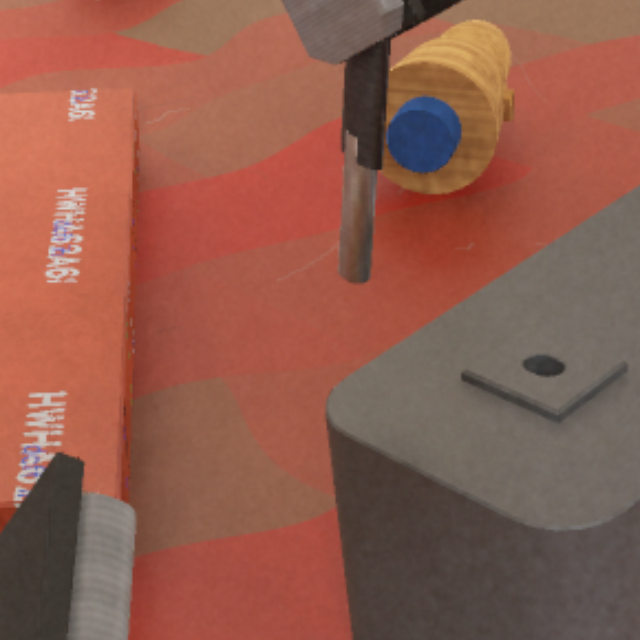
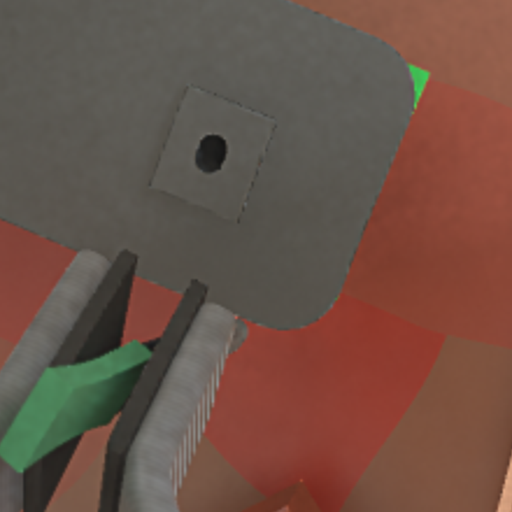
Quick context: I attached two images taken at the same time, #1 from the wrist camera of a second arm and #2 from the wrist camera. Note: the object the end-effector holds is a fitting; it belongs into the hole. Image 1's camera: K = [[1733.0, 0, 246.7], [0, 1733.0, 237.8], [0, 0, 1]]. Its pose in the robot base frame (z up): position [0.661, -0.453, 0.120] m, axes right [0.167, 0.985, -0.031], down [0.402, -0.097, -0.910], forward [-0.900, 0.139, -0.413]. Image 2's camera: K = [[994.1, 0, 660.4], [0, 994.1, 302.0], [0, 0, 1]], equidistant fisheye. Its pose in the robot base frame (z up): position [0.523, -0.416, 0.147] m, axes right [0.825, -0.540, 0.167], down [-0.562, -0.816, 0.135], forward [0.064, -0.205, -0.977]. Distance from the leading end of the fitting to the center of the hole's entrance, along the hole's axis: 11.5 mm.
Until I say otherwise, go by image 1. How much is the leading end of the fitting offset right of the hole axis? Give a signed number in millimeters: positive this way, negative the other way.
-21
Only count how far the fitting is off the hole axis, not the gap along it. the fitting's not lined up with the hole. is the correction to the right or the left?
to the right
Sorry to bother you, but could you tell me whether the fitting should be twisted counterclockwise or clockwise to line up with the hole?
Counterclockwise
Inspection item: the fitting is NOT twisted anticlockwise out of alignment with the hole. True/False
True
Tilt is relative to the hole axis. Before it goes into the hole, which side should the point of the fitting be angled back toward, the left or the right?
It should be angled back toward the right.
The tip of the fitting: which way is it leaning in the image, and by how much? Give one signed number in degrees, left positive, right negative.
8°
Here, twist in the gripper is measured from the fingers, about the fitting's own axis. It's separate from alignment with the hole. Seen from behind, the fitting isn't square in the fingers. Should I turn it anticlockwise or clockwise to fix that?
anticlockwise
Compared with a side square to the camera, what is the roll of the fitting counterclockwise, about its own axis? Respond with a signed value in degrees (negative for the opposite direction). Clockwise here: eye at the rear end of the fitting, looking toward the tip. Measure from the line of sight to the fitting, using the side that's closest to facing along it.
31
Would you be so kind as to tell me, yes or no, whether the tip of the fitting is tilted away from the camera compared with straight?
No
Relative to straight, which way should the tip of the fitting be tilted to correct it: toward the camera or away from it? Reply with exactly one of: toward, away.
away
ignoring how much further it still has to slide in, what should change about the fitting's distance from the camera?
make it closer
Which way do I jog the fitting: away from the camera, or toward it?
toward
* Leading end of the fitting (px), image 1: [354, 275]
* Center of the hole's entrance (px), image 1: [543, 364]
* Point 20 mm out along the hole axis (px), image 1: [536, 211]
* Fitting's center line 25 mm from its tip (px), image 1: [366, 68]
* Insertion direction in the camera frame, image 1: [0.12, 0.87, 0.48]
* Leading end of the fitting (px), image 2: [232, 335]
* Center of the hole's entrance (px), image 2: [210, 153]
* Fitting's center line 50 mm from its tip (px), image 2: [55, 411]
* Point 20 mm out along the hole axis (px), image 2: [179, 160]
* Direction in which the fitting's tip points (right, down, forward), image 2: [-0.17, -0.07, 0.98]
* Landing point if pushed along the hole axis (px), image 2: [245, 316]
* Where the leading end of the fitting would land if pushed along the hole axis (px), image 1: [363, 359]
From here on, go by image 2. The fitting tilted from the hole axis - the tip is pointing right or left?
Right
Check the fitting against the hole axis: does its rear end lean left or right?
Left
